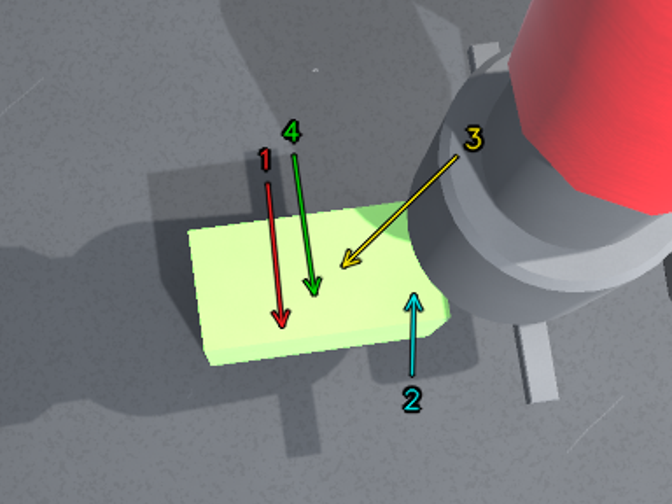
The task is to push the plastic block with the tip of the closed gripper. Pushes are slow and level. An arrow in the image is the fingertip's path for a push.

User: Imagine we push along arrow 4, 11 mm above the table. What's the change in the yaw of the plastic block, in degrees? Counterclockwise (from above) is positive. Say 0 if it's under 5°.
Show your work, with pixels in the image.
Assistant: The push goes from [294, 155] to [314, 293].
In the image, it goes mostly down.
The center of mass is at [315, 286]. Projected to the push's height, it's at [313, 292].
The push's line passes through the center of mass.
Pushing down, through the center of mass, slides it with almost no turn.
Answer: 0
